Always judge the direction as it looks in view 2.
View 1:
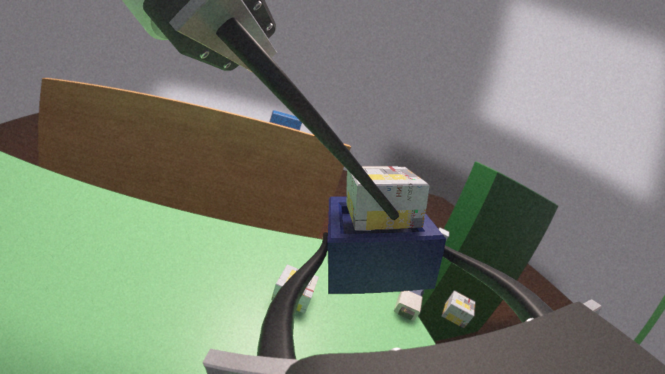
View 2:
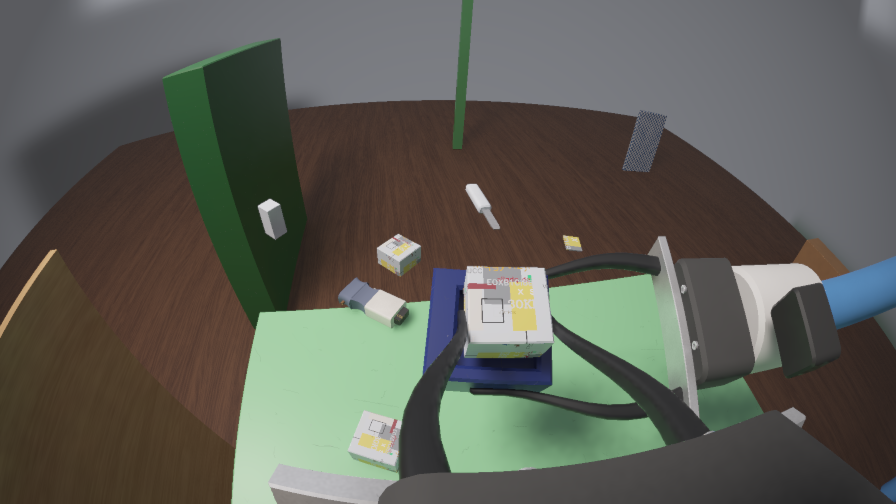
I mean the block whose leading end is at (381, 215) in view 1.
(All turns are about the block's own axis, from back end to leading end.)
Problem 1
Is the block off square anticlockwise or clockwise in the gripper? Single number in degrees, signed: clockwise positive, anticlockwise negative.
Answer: 0
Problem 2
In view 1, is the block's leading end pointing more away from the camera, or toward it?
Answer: away
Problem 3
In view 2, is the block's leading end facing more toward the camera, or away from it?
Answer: away
